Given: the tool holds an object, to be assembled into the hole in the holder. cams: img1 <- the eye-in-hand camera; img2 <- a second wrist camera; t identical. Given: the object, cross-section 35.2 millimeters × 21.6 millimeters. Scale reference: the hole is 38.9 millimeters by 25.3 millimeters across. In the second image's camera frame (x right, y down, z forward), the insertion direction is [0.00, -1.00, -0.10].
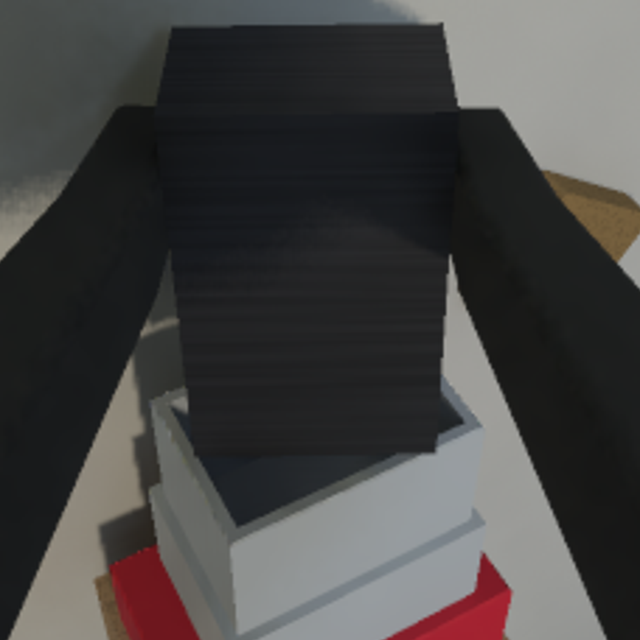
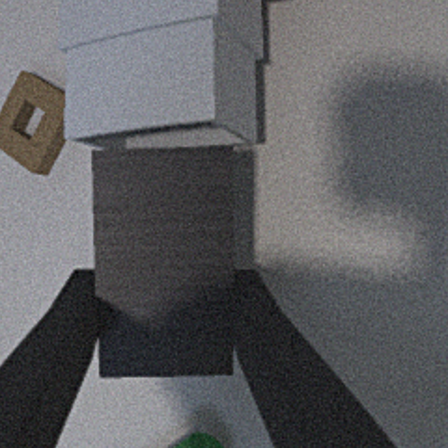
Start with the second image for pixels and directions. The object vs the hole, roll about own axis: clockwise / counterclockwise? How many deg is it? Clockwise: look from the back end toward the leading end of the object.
clockwise, 28.1°
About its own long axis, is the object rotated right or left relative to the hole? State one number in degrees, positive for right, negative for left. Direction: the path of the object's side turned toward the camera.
28.1
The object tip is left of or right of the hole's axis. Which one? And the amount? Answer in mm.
0 mm
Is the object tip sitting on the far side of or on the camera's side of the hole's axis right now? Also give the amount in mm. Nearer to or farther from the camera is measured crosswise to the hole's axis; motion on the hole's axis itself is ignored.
0 mm
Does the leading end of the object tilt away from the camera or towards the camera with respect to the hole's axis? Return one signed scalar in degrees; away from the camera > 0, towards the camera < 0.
-5.5
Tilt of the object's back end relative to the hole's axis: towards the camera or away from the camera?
away
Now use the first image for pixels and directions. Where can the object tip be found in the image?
[315, 401]
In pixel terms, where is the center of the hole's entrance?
[315, 412]
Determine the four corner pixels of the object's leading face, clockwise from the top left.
[205, 353], [424, 350], [436, 453], [194, 457]
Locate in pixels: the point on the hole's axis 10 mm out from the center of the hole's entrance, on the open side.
[315, 371]
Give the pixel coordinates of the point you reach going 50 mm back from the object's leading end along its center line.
[308, 128]
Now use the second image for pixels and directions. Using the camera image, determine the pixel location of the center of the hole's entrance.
[162, 139]
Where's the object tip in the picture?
[162, 151]
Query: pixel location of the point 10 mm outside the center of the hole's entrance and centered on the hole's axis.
[161, 175]
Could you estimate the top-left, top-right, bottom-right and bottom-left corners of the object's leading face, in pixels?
[91, 149], [232, 147], [223, 154], [101, 157]
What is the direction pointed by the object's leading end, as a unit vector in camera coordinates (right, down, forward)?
[-0.02, -0.98, -0.19]
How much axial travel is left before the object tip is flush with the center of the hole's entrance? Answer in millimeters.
3 mm
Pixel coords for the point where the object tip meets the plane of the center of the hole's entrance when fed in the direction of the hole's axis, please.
[162, 139]
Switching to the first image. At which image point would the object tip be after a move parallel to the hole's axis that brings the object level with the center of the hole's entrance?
[315, 415]
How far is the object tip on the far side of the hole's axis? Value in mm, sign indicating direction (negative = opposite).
0
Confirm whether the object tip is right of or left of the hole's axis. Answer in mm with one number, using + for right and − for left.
0
